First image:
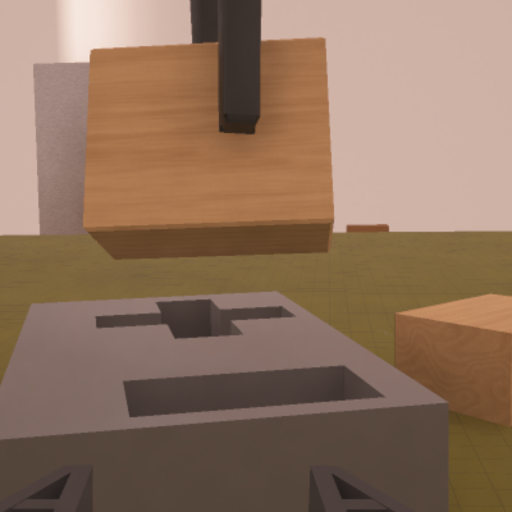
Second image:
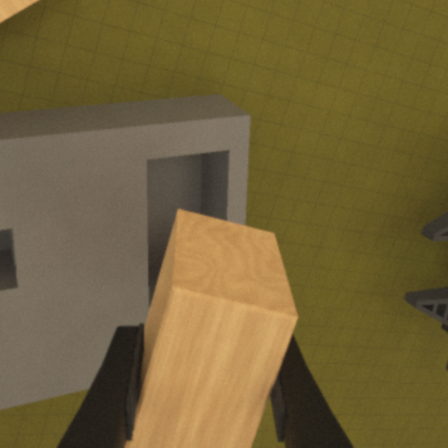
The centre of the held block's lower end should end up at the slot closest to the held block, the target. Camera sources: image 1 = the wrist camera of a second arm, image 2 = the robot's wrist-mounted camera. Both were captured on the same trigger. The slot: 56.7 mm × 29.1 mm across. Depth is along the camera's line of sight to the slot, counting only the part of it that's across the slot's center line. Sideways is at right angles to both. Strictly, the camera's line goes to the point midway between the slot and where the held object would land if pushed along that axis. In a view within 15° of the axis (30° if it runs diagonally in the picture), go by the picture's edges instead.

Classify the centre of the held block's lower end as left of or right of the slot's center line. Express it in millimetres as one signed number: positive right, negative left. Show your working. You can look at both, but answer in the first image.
Leading end at (214, 242), slot at (248, 388)
Gap along the axis ≈ 33.8 mm
Pushed straight in, it lands at (217, 381)
Its miss has a component of 30.8 px left
Scale that way ≈ 4.2 px/mm
Offset = 30.8 / 4.2 = 7.3 mm
Answer: -7.3
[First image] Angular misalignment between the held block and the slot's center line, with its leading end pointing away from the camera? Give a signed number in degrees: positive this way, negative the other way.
-21
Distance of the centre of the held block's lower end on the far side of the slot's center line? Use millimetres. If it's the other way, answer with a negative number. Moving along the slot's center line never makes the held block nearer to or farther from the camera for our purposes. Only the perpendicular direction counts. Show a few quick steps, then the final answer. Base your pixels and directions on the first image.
The first image: leading end at (214, 242), slot at (248, 388)
The second image: leading end at (200, 303), slot at (188, 230)
Let g be the gap along the axis, d the offset away from the first image's camera, and s the offset to the right in the first image
s ≈ -7.3 mm
In the first image it looks 34.3 mm out along the axis: 0.96 g + 0.28 d + 0.01 s = 34.3
In the second image it looks -9.9 mm across the axis (right is positive): -0.74 d + 0.68 s = -9.9
Solving: g = 33.9 mm, d = 6.7 mm
Answer: +6.7
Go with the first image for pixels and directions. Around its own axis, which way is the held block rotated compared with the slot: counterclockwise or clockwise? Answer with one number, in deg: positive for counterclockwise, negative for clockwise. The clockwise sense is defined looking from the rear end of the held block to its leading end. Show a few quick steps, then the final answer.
Across its leading end, its midline runs from (101, 246) to (328, 238)
Matched to the slot, that would run from (98, 238) to (324, 246)
So it's rolled about 15° clockwise
Answer: -15
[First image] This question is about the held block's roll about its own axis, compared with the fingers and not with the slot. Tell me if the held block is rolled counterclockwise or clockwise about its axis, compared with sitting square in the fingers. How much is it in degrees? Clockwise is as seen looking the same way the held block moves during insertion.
Clockwise, 15°
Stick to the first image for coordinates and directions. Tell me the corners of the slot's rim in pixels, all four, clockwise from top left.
(122, 380), (344, 365), (385, 397), (129, 417)
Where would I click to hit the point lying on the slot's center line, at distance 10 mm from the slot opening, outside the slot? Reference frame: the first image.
(247, 346)
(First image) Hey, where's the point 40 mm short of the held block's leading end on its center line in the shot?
(213, 89)
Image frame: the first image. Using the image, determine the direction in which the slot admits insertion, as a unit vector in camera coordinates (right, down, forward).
[0.02, 1.00, 0.08]
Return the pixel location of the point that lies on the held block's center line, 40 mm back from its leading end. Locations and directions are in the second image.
(201, 392)
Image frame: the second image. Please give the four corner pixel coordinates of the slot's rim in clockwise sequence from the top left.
(146, 159), (229, 149), (224, 293), (148, 308)
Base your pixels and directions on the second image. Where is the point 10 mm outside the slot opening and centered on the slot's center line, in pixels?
(198, 244)
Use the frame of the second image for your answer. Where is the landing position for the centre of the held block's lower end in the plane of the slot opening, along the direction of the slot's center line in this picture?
(166, 249)
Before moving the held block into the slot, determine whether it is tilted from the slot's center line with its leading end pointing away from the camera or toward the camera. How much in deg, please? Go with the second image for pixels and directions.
Away, 14°
